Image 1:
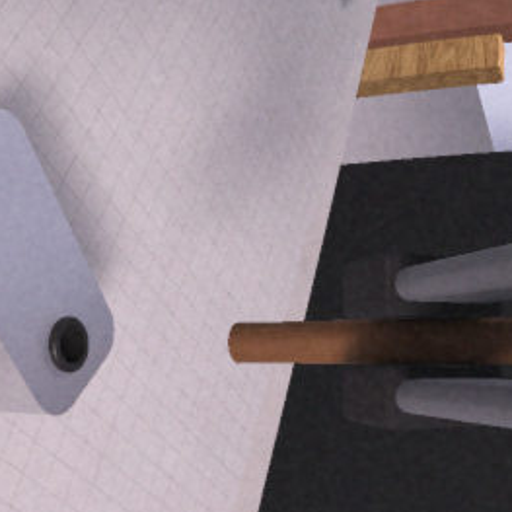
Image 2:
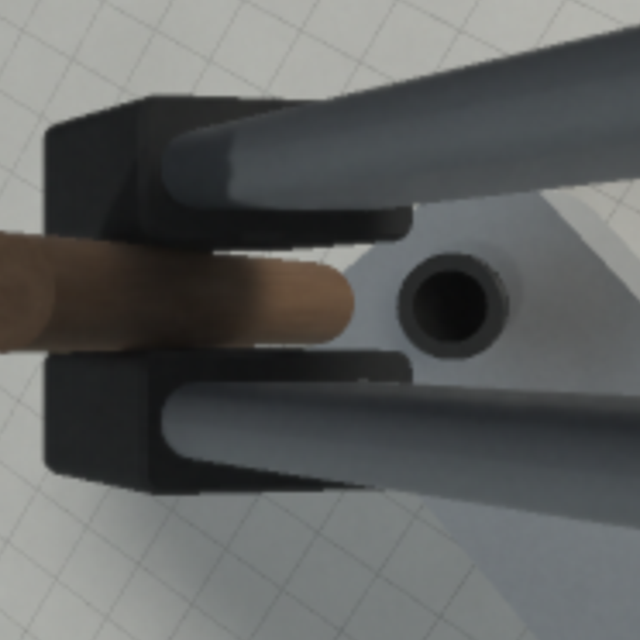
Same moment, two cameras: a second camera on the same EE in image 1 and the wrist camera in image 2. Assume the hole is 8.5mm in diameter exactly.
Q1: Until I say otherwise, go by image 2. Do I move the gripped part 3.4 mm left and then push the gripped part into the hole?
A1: Not yet. That move goes the wrong way. Move the gripped part 3.4 mm right. Then guide it straight in.
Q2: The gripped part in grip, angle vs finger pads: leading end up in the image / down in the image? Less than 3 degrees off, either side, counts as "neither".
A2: neither
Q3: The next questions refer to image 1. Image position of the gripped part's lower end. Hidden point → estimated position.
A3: [237, 342]
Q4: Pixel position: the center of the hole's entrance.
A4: [72, 344]
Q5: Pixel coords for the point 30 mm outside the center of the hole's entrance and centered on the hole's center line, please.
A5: [187, 343]
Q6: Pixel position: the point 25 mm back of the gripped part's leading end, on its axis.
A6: [357, 342]
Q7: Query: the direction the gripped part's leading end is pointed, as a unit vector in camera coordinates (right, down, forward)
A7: [-0.89, 0.00, 0.45]
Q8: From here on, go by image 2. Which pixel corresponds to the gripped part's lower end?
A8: [313, 303]
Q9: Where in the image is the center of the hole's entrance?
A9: [449, 306]
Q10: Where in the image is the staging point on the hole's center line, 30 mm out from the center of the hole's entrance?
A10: [376, 303]
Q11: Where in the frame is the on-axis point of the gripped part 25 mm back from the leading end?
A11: [221, 300]
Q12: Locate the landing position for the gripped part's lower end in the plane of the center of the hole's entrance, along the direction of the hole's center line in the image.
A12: [419, 307]
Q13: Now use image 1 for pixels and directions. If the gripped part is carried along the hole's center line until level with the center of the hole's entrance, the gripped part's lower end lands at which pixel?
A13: [82, 344]
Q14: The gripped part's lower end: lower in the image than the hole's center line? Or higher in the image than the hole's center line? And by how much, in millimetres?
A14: 0.0 mm
